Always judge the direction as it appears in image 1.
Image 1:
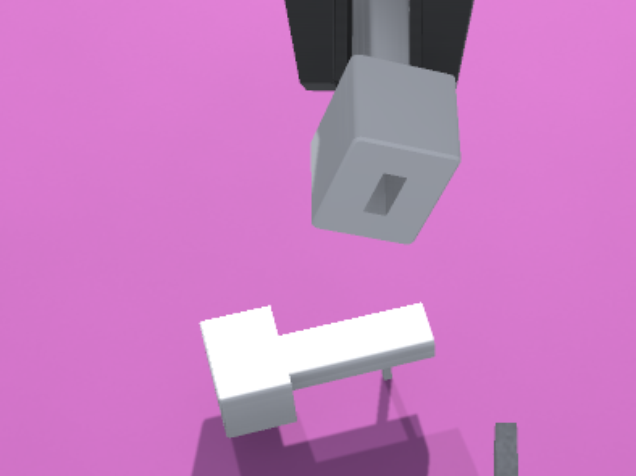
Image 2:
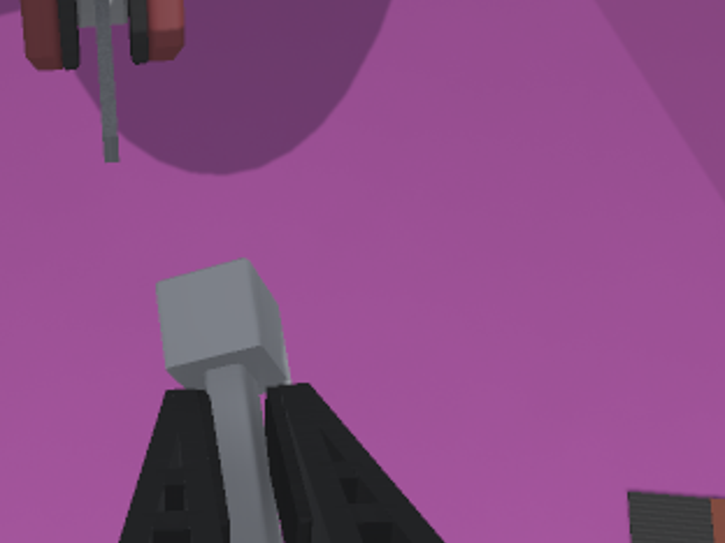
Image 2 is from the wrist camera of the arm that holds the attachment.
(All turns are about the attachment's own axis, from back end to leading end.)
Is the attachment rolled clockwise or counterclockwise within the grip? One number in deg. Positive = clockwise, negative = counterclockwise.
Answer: +20
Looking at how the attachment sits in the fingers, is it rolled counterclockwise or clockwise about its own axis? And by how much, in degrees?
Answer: 20° clockwise
